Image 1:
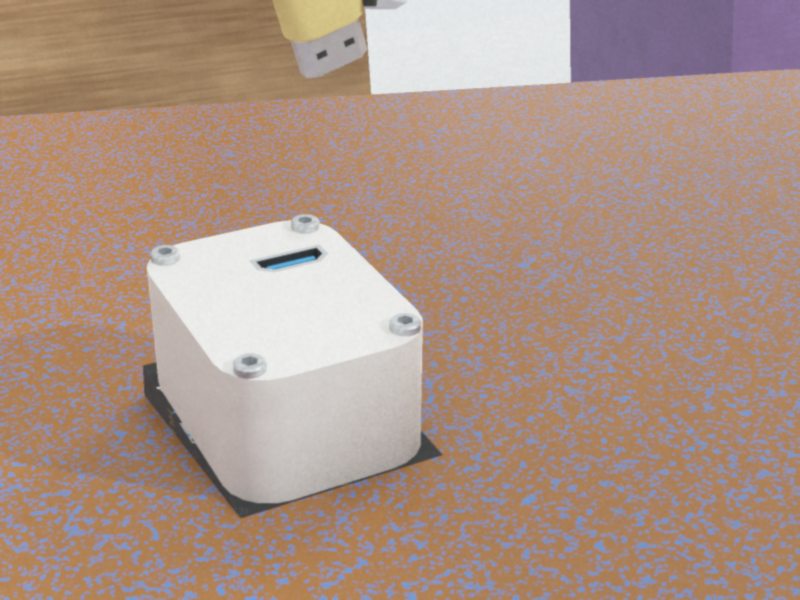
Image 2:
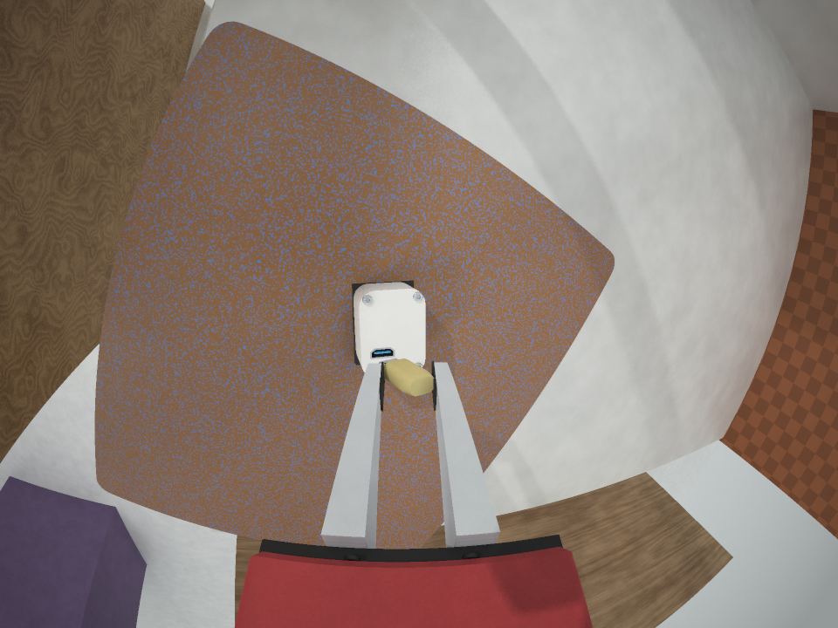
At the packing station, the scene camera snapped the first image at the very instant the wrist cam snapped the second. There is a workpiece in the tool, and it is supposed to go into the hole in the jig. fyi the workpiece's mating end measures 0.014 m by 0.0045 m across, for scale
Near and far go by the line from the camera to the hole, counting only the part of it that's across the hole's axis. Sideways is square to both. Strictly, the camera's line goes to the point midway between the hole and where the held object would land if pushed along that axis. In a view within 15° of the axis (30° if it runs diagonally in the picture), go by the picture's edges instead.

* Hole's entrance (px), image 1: [291, 259]
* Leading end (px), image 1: [336, 63]
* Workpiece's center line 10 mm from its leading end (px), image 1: [323, 18]
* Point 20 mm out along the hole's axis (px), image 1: [287, 177]
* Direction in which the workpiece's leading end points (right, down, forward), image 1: [0.23, 0.77, 0.60]
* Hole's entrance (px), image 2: [382, 353]
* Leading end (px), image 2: [387, 363]
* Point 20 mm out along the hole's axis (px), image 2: [389, 363]
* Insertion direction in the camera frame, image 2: [-0.29, -0.21, 0.93]
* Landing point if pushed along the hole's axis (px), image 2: [372, 337]
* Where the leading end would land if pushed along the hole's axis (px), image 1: [340, 275]
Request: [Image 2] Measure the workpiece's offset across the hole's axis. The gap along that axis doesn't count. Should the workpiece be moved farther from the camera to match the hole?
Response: Yes
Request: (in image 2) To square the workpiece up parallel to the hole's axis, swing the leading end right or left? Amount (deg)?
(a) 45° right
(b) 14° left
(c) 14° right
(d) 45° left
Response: c
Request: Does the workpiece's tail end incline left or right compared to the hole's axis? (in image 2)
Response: Right
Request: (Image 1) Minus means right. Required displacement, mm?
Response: 11 mm
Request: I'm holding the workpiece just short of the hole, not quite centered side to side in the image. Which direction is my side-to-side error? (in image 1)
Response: Rightward.
